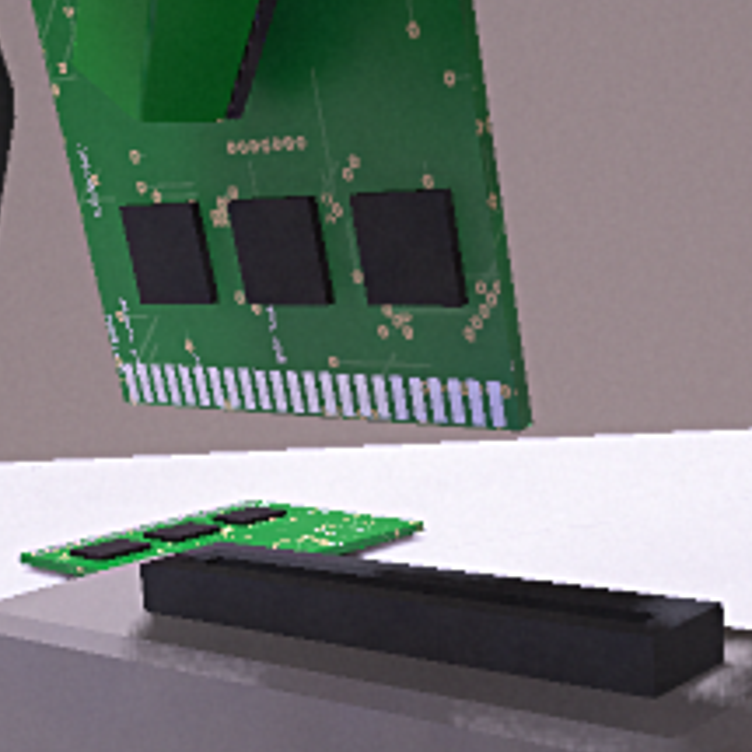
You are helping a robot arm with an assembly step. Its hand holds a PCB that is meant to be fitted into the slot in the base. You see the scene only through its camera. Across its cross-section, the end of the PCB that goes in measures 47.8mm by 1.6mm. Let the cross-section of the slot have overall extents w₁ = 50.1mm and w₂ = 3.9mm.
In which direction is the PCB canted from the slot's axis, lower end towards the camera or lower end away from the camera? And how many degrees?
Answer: 6.8° away

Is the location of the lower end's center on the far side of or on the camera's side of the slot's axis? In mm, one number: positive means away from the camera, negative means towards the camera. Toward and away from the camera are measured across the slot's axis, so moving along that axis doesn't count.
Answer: +6.1

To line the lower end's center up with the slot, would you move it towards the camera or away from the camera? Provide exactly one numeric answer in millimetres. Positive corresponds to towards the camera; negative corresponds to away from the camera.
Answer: +6.1

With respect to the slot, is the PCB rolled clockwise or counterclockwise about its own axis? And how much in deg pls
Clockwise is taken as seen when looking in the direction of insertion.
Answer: 0.9° clockwise

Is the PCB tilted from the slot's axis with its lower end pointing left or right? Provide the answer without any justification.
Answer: Right

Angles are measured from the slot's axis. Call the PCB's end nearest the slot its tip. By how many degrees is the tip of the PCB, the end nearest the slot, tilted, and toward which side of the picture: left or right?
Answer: 5.3° to the right

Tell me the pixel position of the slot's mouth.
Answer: [401, 581]

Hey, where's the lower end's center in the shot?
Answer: [307, 413]

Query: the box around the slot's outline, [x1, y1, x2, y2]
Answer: [186, 550, 666, 620]

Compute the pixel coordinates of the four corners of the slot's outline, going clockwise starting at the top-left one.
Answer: [186, 559], [217, 550], [666, 607], [639, 620]

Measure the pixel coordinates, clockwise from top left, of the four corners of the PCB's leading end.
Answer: [128, 403], [140, 399], [528, 426], [516, 432]

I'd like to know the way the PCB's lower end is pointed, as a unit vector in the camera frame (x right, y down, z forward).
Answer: [0.14, 0.93, 0.34]

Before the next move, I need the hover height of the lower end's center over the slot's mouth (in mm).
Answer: 14.1

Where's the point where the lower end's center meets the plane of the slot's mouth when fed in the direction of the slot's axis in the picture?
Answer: [321, 571]

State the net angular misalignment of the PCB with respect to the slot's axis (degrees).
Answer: 8.6
